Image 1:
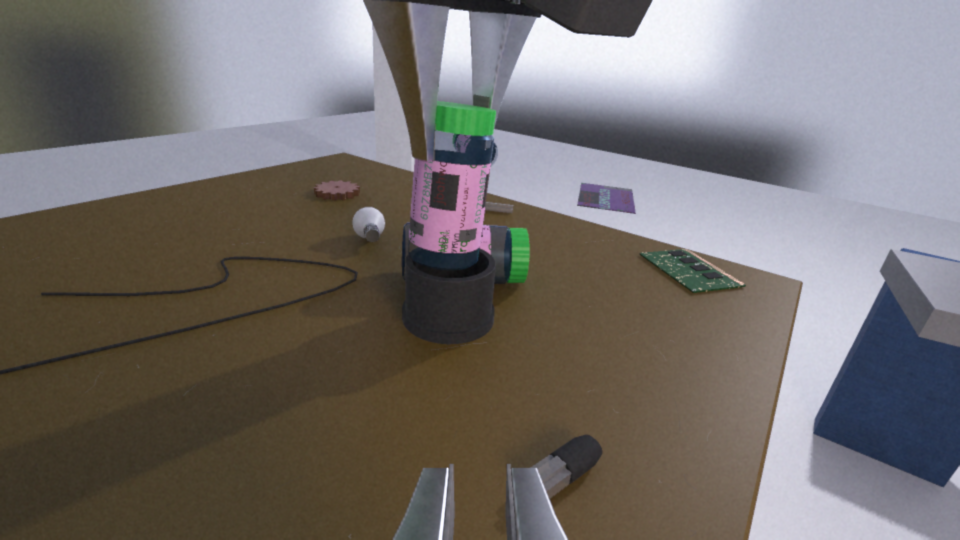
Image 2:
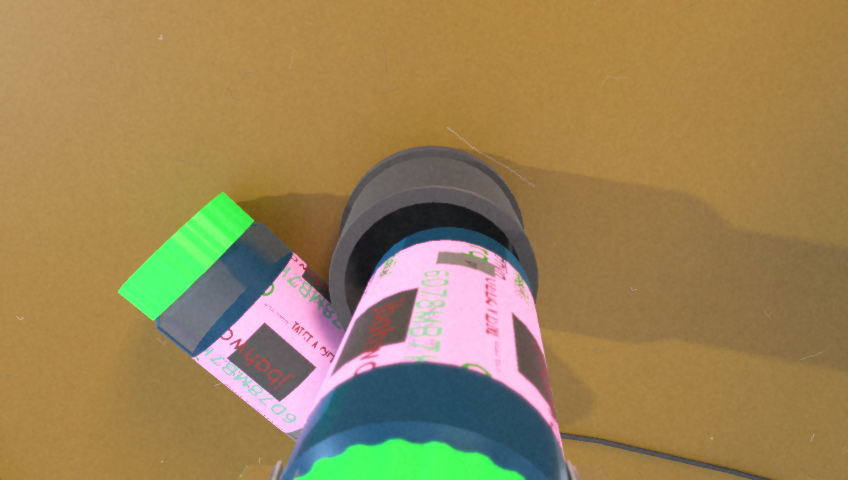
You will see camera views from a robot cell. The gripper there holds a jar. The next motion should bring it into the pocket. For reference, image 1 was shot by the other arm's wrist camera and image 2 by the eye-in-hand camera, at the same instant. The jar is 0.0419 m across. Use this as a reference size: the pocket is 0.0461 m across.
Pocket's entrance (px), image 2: (433, 287)
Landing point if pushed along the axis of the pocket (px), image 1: (442, 260)
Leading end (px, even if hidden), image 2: (449, 301)

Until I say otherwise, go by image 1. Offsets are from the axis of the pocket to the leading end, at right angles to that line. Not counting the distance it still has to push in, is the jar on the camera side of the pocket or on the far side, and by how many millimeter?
On the camera side, 1 mm.

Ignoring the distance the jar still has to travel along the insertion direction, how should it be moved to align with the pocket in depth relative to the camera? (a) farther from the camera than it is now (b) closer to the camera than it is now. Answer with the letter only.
a
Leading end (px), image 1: (442, 257)

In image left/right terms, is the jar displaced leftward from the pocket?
Yes

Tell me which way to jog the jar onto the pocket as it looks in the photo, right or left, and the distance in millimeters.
Right, 5 millimeters
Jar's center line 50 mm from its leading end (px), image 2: (433, 434)
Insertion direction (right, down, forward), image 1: [-0.07, 0.89, 0.45]
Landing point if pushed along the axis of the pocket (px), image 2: (449, 297)
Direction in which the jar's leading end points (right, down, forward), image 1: [-0.13, 0.92, 0.38]
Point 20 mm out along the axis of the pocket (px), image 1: (452, 229)
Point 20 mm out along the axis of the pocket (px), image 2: (435, 326)

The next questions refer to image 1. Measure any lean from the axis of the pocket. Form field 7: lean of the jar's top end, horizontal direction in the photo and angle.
Right, 4°
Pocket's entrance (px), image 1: (450, 260)
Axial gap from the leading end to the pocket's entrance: 2 mm
